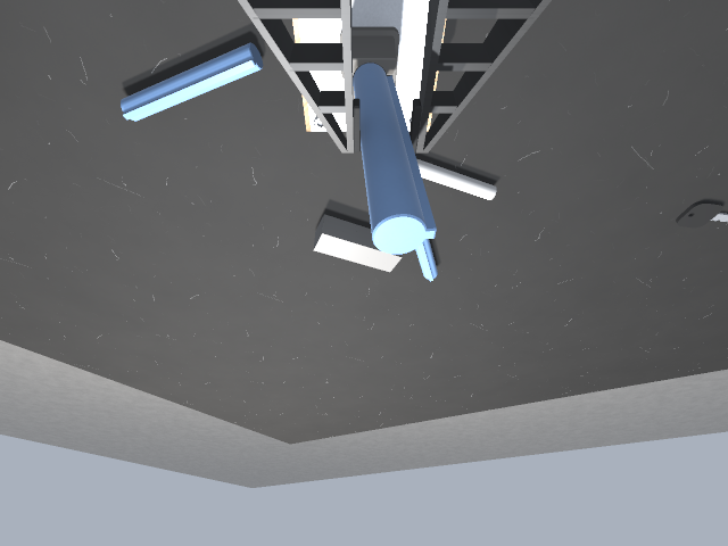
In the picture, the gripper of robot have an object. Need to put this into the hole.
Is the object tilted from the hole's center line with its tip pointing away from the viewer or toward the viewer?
Away

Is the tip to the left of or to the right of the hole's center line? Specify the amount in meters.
0.000 m

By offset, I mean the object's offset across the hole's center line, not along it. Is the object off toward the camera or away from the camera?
toward the camera

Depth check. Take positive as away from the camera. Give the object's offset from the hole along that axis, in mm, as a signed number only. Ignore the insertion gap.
-2

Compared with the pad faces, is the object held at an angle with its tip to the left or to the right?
Left

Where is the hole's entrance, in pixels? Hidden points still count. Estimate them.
(370, 80)

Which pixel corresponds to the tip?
(369, 80)

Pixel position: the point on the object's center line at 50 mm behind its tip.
(383, 153)

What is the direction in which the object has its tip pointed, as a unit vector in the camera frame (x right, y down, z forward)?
[-0.07, -0.75, 0.65]

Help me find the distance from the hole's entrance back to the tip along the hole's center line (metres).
0.004 m

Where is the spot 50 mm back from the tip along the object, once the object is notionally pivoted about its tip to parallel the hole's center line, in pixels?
(371, 161)

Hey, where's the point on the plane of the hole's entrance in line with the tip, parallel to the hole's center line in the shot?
(369, 75)

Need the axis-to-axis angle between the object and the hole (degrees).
5°
